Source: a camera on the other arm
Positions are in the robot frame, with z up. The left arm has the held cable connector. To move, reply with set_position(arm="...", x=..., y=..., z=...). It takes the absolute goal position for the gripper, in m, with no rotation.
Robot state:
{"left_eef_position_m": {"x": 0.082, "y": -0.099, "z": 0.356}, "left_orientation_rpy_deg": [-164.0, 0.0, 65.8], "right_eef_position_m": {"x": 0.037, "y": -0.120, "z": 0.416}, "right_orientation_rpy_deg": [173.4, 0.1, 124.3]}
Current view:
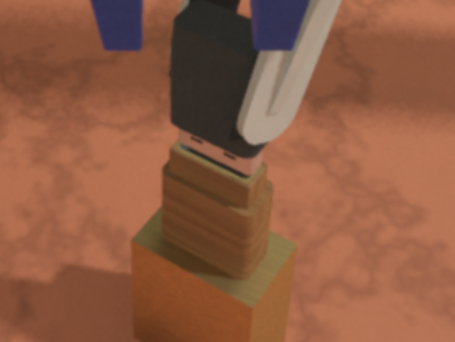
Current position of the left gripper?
{"x": 0.082, "y": -0.099, "z": 0.356}
